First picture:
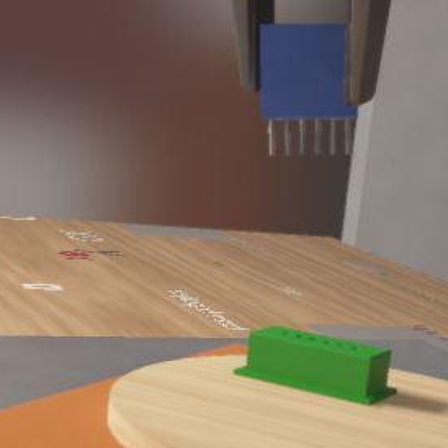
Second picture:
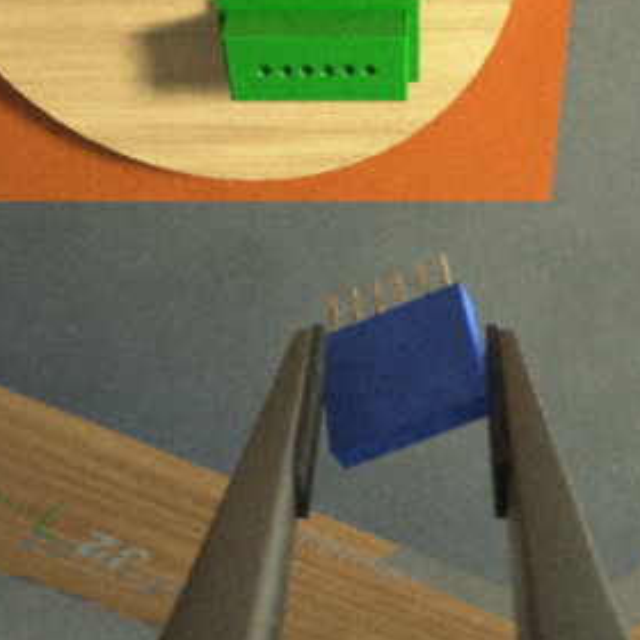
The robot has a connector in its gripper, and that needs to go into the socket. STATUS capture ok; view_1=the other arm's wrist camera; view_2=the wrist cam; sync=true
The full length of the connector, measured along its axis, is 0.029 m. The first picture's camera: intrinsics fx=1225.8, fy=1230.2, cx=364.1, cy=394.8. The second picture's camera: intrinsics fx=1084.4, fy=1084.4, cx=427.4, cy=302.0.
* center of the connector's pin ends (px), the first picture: (310, 154)
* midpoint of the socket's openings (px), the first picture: (320, 340)
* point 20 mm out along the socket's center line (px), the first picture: (331, 253)
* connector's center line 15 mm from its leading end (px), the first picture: (309, 87)
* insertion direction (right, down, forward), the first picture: [-0.13, 0.96, 0.24]
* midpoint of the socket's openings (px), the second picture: (316, 70)
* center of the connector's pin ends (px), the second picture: (385, 278)
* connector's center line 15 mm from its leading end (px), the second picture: (399, 354)
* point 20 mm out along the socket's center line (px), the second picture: (307, 143)
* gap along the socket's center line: 40 mm
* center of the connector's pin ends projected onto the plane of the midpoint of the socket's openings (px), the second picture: (392, 116)
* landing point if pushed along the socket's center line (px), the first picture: (290, 325)

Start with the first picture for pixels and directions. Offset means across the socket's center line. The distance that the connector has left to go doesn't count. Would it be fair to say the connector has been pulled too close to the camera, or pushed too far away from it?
pushed

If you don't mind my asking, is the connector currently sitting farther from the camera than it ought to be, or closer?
farther

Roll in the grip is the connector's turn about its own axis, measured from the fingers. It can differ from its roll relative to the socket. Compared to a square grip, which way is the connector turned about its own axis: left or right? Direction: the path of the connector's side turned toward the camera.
right

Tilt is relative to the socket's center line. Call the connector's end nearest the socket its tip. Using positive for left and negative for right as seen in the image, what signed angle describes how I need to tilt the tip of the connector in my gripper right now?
8°

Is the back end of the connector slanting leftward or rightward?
It slants leftward.

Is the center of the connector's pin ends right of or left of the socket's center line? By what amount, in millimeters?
7 mm left

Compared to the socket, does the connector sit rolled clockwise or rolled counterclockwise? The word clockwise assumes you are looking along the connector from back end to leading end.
counterclockwise

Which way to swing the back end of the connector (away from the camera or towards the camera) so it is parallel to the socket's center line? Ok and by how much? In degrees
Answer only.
4° towards

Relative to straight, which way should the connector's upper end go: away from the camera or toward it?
Its upper end should go toward the camera.
